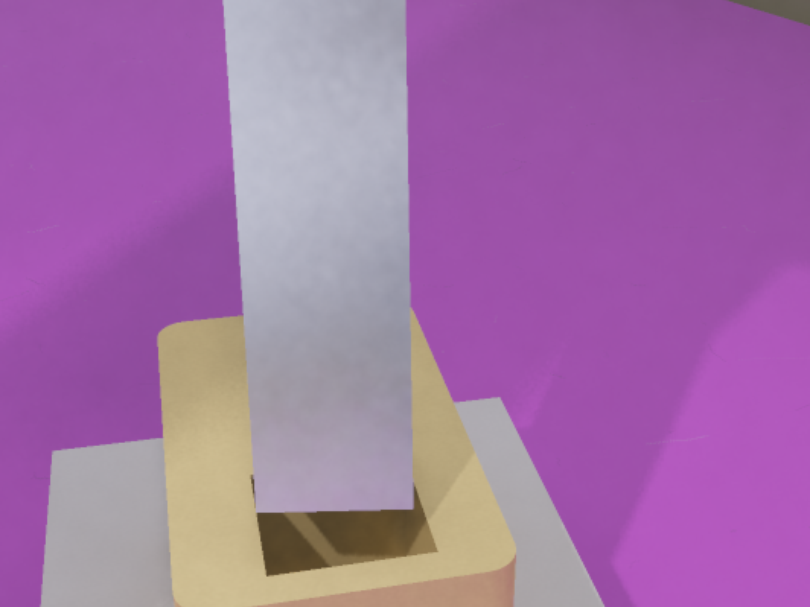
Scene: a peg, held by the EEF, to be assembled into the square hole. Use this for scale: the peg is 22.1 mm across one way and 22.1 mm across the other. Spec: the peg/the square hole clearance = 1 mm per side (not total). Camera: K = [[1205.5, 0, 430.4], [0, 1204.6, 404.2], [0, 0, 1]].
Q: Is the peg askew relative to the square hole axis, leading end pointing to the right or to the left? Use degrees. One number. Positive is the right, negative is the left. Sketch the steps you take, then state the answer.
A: Leading end at [337, 479]
50 mm back along its center line: [324, 140]
If it were straight, that would be at [320, 162]
The difference has a component of 5.2 px to the right
At about 7.65 px/mm, that's 5.2 / 7.65 = 0.7 mm
Its upper end leans asin(0.7 / 50) = 1° that way, so its leading end points to the left
Final answer: -1
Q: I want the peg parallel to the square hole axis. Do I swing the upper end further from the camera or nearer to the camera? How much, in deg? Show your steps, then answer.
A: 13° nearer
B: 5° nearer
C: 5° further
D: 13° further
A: If it were straight, the peg would be seen about 54° from end-on
It's seen about 67° from end-on
Its upper end leans 67 - 54 = 13° further from the camera, so its leading end points nearer to the camera
Final answer: A
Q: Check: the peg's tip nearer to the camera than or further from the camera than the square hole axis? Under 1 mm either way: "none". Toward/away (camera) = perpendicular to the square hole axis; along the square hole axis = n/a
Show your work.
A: Leading end at [337, 479], square hole at [340, 511]
Gap along the axis ≈ 2.6 mm
Pushed straight in, it lands at [338, 493]
Its miss has a component of 17.9 px further from the camera
Scale that way ≈ 4.08 px/mm
Offset = 17.9 / 4.08 = 4.4 mm
Final answer: Further
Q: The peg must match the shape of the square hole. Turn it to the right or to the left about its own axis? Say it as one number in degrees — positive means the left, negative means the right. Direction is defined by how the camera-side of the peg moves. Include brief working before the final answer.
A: Across its leading end, its midline runs from [263, 481] to [411, 478]
Matched to the square hole, that would run from [263, 486] to [410, 473]
So it's rolled about 10° to the left
Final answer: -10
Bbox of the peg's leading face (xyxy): [256, 450, 413, 512]
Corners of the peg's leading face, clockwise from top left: [270, 453], [410, 450], [413, 509], [256, 512]
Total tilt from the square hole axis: 13°
